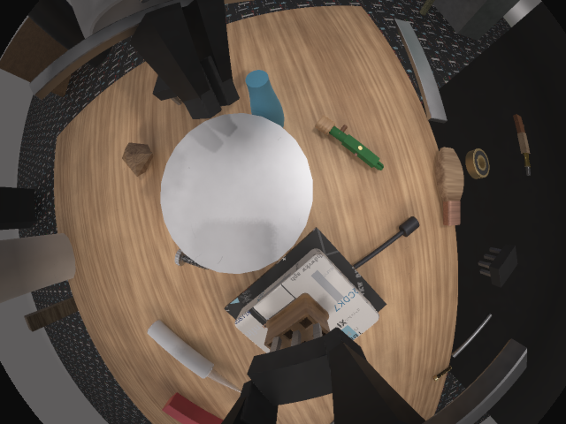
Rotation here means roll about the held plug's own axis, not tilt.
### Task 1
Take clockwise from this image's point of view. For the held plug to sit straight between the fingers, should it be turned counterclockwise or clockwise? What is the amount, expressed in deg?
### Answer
Counterclockwise, 18°
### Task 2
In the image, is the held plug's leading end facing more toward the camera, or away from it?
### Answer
Away
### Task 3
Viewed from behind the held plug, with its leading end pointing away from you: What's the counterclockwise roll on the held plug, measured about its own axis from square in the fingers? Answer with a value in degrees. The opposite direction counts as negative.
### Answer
-18
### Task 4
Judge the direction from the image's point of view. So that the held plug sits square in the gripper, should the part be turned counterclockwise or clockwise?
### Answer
Counterclockwise
